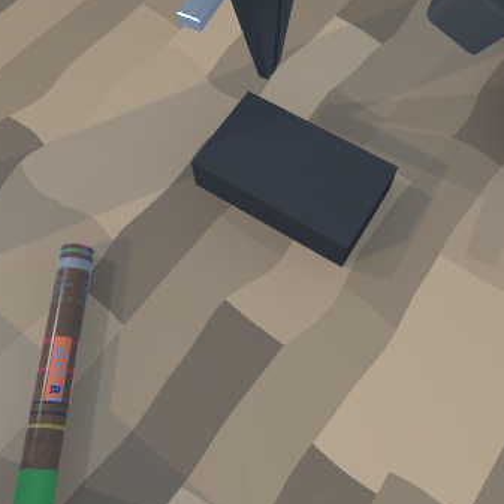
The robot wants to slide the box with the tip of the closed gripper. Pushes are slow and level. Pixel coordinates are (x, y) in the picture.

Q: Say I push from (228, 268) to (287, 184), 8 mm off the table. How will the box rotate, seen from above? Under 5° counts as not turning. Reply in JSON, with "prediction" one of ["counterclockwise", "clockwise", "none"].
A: {"prediction": "none"}

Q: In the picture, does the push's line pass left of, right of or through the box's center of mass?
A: Through it

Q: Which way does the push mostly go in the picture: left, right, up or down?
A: up
